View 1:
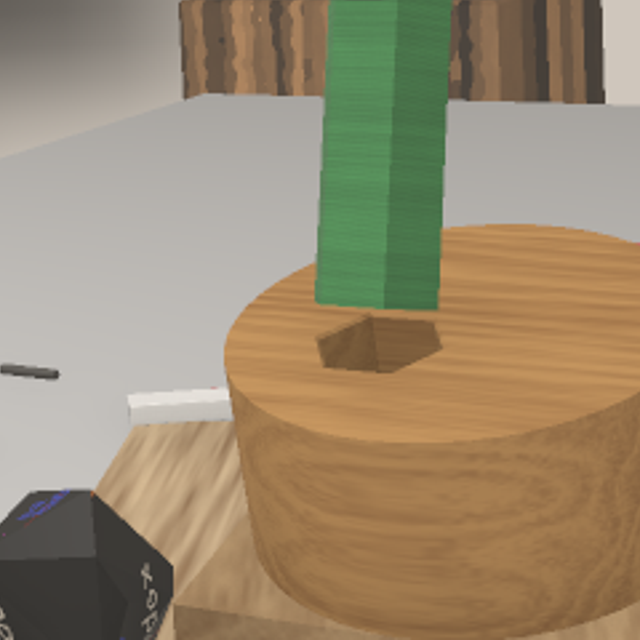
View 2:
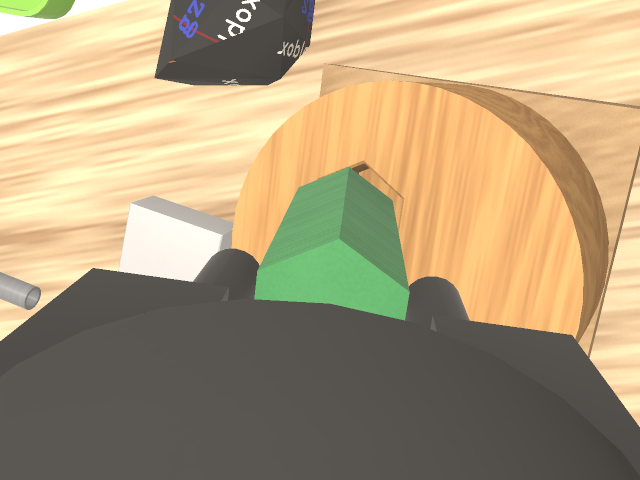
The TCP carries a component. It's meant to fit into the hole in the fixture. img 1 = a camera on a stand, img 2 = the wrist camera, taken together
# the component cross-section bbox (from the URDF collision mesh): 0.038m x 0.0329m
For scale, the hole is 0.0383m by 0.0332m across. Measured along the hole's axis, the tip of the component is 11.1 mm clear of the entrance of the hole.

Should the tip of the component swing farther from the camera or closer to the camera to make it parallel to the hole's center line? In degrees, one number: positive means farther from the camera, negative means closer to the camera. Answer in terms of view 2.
-23
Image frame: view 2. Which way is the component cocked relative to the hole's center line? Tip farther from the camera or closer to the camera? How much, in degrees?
Farther, 23 degrees
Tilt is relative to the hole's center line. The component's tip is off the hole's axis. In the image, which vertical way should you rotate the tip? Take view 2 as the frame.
Down
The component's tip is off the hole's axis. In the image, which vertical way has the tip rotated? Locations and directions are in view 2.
Up
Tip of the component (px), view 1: (375, 306)
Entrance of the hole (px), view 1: (380, 341)
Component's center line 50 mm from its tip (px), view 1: (383, 129)
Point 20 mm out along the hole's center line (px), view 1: (371, 277)
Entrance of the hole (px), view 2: (355, 215)
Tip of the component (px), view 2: (341, 220)
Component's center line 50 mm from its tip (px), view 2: (336, 260)
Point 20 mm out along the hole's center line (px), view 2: (329, 223)
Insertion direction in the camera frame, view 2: [0.48, -0.18, 0.86]
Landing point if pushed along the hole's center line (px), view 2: (355, 215)
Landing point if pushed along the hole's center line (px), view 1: (380, 341)
